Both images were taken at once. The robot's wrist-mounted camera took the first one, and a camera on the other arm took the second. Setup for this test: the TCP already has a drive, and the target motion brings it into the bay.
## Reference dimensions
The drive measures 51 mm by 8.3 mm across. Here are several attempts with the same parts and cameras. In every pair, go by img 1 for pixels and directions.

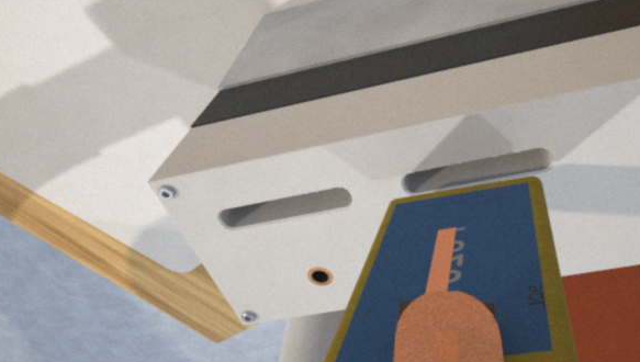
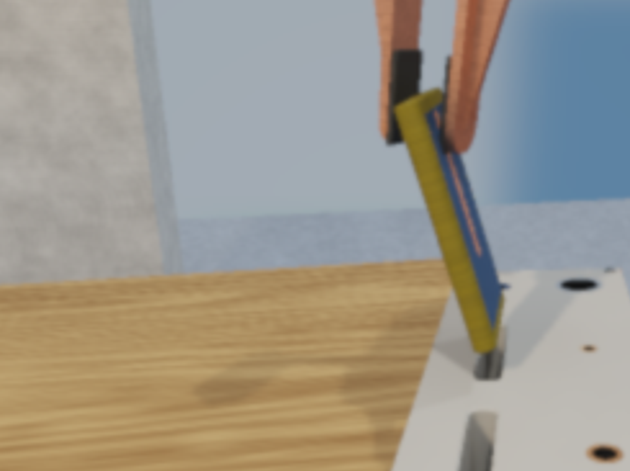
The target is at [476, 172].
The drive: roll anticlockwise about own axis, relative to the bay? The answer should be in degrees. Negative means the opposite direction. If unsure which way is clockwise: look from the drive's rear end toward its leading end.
-1

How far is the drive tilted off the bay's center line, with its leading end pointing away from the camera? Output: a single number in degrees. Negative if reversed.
14

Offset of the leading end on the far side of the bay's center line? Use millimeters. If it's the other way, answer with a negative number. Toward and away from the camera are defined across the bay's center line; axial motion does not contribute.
1.3

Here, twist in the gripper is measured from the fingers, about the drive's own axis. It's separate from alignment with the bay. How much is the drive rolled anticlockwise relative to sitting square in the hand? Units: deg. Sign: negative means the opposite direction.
19

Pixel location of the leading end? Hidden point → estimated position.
[464, 198]

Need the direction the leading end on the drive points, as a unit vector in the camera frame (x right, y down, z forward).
[0.11, -0.30, 0.95]

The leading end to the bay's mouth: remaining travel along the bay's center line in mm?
12.0 mm

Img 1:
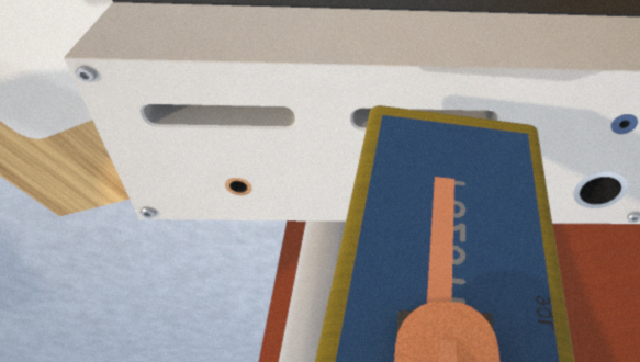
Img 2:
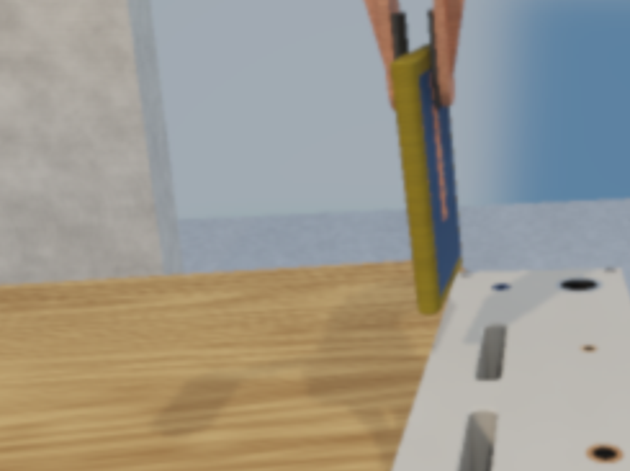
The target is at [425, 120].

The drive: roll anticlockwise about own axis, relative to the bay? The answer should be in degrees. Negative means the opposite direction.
-5

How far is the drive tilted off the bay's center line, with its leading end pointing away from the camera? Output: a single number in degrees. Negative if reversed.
1

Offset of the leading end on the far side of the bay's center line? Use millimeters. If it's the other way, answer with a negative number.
-17.7

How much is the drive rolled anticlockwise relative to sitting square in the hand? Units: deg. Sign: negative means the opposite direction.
-5

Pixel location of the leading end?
[453, 124]

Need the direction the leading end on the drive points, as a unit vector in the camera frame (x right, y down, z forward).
[0.05, -0.63, 0.77]

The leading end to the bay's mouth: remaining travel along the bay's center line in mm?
23.2 mm

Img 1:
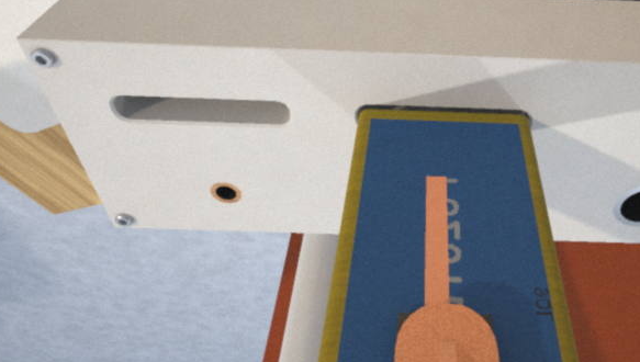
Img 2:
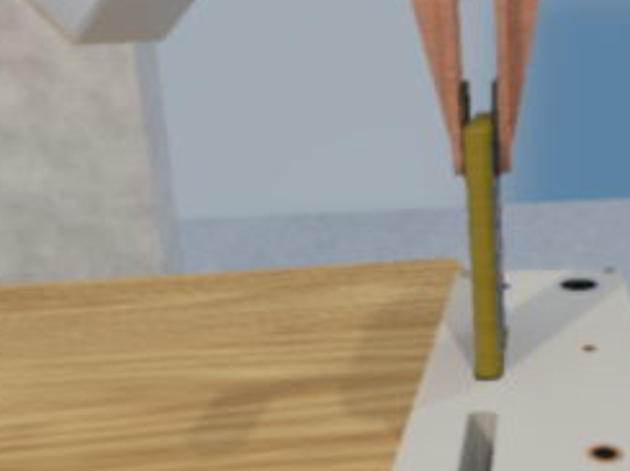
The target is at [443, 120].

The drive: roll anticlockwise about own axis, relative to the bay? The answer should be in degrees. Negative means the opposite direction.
0

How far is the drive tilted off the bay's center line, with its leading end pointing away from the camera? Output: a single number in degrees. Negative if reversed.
0

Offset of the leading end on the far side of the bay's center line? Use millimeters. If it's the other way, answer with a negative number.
0.0

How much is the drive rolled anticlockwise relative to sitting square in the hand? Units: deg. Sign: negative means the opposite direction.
0

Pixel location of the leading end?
[443, 121]

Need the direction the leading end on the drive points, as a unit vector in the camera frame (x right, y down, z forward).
[0.00, -0.64, 0.77]

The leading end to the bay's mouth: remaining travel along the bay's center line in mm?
0.1 mm

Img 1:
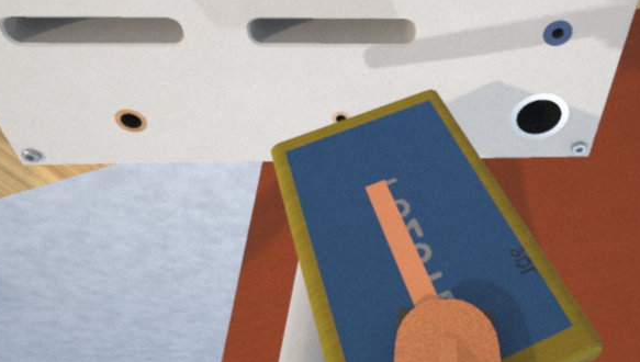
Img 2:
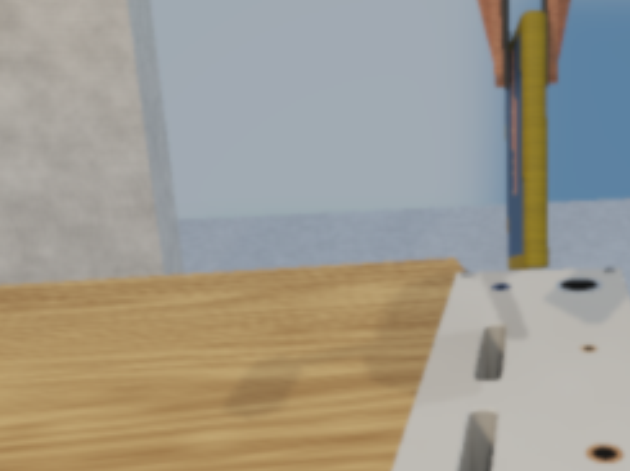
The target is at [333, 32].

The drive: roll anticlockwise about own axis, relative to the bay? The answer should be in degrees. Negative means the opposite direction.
10

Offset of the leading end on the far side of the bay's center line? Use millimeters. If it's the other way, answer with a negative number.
12.3

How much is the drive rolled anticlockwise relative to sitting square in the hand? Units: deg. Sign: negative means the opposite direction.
10

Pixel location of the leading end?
[357, 124]

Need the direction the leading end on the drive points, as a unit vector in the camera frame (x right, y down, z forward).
[-0.38, -0.61, 0.69]

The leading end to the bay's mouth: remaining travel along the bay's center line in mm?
28.9 mm

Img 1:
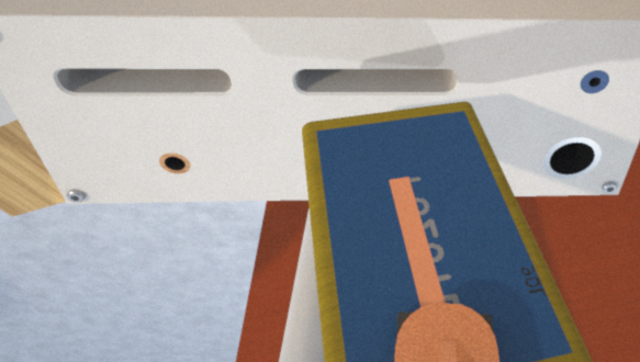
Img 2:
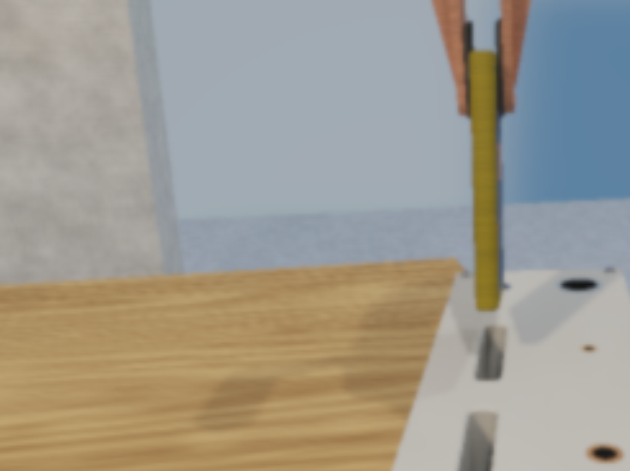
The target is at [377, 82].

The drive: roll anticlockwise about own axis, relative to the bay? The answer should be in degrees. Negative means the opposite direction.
1

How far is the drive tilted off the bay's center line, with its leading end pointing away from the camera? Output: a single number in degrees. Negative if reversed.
0

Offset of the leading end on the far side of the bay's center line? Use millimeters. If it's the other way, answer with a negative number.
0.0

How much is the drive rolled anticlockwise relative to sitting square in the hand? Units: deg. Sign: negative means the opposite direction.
1

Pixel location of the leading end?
[389, 120]

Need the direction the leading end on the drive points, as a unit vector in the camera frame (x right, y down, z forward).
[-0.24, -0.64, 0.73]

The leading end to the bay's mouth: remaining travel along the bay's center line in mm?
19.0 mm

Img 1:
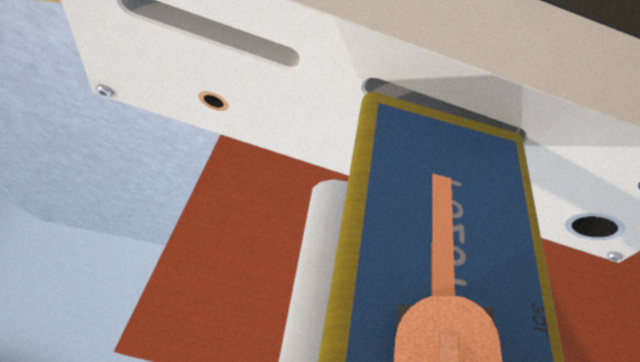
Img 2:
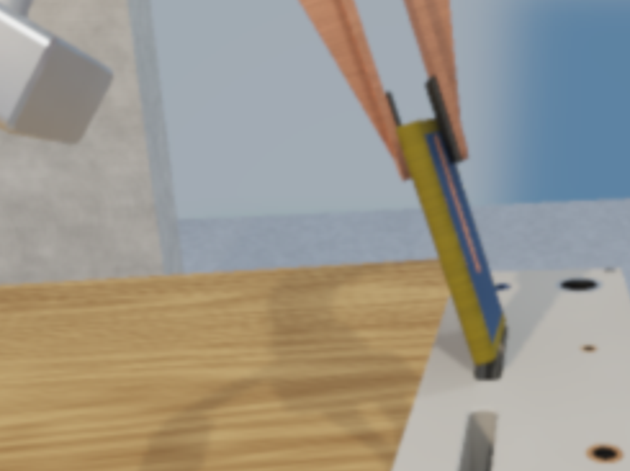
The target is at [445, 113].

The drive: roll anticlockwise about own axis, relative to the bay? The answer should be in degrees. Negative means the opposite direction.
-1

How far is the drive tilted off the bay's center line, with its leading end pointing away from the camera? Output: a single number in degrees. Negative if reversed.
14

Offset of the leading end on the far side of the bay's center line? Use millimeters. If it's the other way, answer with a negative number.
0.0

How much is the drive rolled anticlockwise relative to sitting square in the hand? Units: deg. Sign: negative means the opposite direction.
-18

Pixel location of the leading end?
[443, 121]

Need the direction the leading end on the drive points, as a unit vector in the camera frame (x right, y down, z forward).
[0.00, -0.64, 0.77]

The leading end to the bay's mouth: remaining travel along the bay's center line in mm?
3.2 mm
